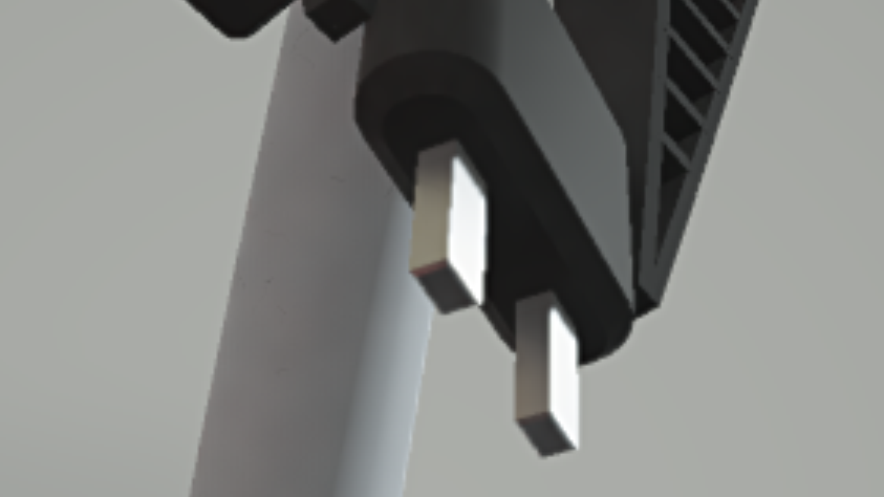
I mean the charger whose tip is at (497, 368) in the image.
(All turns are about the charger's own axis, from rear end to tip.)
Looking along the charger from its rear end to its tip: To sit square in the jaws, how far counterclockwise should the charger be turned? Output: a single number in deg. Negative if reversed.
-13
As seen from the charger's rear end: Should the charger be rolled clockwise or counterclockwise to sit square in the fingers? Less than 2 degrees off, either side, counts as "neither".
Clockwise
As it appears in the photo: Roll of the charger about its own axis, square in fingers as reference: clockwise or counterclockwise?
Clockwise
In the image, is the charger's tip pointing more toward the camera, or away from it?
Toward
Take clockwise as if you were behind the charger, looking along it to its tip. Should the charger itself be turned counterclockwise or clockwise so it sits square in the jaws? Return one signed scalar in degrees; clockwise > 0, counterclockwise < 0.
+13
